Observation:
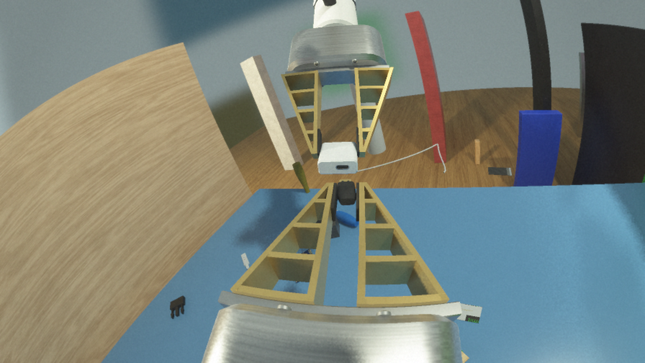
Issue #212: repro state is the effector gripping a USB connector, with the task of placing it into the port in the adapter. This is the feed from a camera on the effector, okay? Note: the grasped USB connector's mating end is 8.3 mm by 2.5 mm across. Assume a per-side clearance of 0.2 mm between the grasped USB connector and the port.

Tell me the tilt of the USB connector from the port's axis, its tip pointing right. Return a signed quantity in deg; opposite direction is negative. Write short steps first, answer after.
Tip at [345, 180]
20 mm back along its center line: [346, 194]
If it were straight, that would be at [344, 199]
The difference has a component of 2.0 px right
At about 1.65 px/mm, that's 2.0 / 1.65 = 1.2 mm
Its back end leans asin(1.2 / 20) = 3° that way, so its tip points left
=> -3
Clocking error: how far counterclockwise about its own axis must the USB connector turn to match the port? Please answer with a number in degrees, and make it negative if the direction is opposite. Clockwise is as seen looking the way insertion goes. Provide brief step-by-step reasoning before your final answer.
Across its tip, its midline runs from [339, 181] to [351, 180]
Matched to the port, that would run from [339, 181] to [351, 180]
So it's rolled about 0°
=> 0
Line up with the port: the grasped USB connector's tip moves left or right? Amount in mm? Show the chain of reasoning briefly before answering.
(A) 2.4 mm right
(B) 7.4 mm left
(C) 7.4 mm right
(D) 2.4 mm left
Tip at [345, 180], port at [342, 167]
Gap along the axis ≈ 12.4 mm
Pushed straight in, it lands at [345, 170]
Its miss has a component of 3.3 px right
Scale that way ≈ 1.39 px/mm
Offset = 3.3 / 1.39 = 2.4 mm
=> D
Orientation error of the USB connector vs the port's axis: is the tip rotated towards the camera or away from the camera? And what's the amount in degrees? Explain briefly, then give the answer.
If it were straight, the USB connector would be seen about 35° from end-on
It's seen about 25° from end-on
Its back end leans 35 - 25 = 10° towards the camera, so its tip points away from the camera
=> Away, 10°
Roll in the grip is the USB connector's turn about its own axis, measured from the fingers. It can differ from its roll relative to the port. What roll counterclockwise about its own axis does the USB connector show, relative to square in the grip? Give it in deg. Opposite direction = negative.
1
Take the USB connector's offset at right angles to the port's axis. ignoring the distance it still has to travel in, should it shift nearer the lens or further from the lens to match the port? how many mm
nearer the lens, 2.9 mm
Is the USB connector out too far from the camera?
Yes
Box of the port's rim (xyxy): [336, 165, 348, 169]
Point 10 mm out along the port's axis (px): [342, 175]
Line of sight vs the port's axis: 32°
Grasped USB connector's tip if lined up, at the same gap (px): [341, 176]
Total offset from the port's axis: 3.8 mm
